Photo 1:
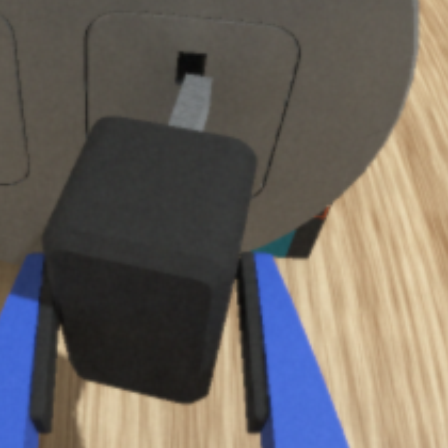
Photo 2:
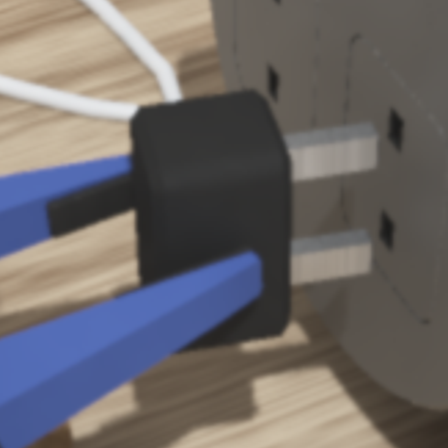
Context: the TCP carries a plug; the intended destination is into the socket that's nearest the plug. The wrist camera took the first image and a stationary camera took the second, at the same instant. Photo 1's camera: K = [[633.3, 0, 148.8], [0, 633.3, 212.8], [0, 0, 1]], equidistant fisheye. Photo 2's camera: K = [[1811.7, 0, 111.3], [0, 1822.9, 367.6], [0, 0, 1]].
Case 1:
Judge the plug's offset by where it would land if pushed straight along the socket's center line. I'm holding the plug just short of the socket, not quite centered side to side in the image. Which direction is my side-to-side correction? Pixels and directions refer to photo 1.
Leftward.

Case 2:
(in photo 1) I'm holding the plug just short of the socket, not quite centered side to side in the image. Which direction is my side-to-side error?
Rightward.

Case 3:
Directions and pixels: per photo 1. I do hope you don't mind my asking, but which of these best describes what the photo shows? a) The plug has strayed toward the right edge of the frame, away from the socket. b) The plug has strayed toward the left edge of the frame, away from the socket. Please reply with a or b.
a

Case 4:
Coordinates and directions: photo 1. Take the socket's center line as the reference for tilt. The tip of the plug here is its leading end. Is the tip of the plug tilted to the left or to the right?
The tip is tilted to the right.

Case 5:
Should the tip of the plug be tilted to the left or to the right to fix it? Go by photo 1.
The tip should be tilted to the left.

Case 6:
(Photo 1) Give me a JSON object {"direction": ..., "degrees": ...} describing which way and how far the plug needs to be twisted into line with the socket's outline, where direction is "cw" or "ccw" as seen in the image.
{"direction": "cw", "degrees": 3}

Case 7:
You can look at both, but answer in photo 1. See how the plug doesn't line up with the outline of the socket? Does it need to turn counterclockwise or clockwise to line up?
clockwise

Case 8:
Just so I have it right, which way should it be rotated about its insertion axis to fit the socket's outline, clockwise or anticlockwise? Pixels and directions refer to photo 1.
Clockwise

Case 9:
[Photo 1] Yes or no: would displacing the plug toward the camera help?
Yes

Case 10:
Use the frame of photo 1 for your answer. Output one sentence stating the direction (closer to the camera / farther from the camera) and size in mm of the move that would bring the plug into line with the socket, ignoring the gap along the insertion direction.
Move it 0.8 mm closer to the camera.

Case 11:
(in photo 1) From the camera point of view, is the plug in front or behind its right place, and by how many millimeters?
Behind, 0.8 mm
